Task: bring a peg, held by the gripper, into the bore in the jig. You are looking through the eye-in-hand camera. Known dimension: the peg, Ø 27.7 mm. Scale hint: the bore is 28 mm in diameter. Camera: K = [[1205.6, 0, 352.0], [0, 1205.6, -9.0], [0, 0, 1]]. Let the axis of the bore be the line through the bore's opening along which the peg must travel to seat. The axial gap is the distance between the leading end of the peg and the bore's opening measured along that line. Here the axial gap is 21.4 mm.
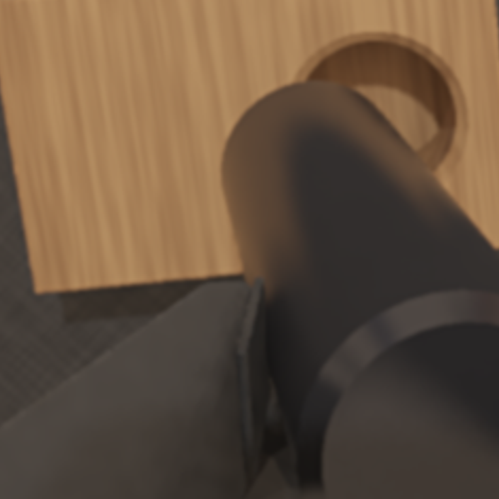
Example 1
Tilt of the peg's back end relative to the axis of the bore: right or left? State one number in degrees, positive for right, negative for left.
12

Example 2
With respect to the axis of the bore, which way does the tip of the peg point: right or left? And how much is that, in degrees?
Left, 12 degrees

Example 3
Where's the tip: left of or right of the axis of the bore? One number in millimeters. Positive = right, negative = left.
-9.7

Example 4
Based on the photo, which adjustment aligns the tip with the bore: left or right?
Right

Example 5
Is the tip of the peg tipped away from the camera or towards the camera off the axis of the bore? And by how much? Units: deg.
Away, 3 degrees

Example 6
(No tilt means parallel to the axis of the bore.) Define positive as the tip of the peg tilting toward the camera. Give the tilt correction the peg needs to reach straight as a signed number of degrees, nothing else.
3

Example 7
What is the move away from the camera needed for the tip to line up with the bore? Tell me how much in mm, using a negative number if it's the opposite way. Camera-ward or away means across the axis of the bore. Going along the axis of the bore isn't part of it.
-1.7

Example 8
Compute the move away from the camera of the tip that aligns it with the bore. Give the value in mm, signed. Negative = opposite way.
-1.7
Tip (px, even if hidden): (309, 165)
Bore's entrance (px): (375, 122)
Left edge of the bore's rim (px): (294, 112)
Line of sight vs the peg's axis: 19 degrees
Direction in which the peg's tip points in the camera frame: [-0.19, -0.16, 0.97]
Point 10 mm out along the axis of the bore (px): (374, 140)
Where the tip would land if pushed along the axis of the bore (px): (317, 125)
